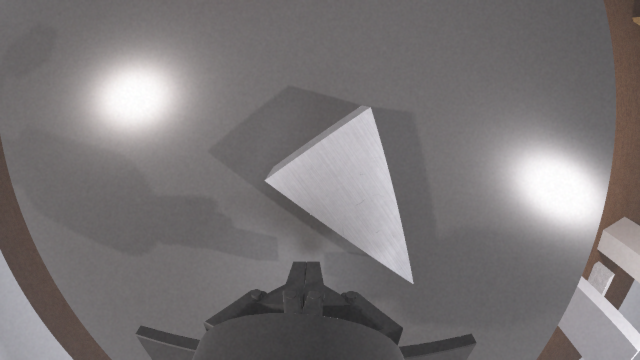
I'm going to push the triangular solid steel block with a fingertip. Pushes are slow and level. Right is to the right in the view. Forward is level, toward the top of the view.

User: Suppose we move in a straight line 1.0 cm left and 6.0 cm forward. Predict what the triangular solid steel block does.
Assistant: It slides, and turns clockwise by about 25° (seen from above).
